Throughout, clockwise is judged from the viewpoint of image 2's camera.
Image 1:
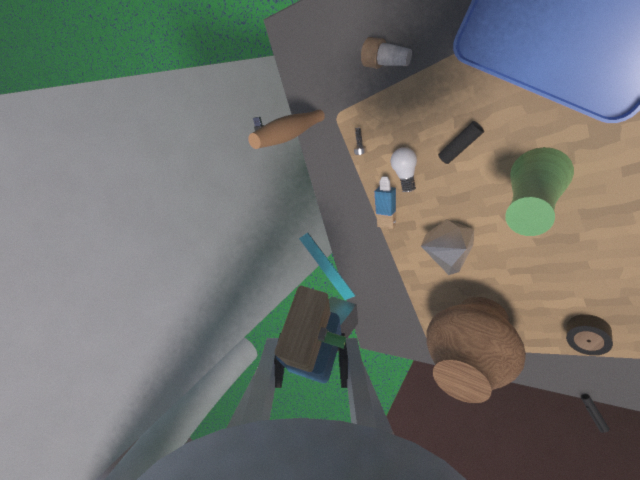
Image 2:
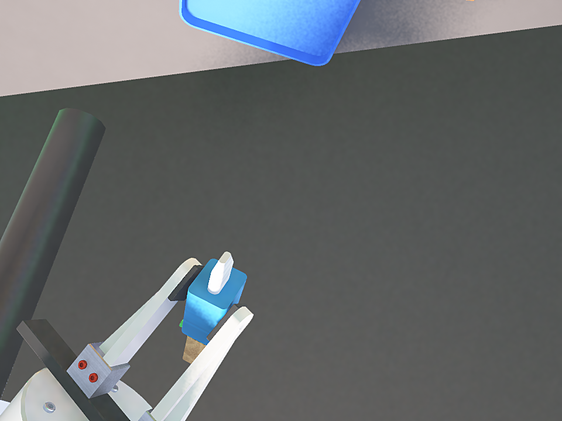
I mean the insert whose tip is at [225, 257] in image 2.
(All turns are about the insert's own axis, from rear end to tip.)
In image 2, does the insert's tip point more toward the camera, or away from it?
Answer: Toward

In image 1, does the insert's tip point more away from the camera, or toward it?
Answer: Away

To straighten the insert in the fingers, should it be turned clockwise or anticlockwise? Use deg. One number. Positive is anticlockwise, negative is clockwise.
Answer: -18
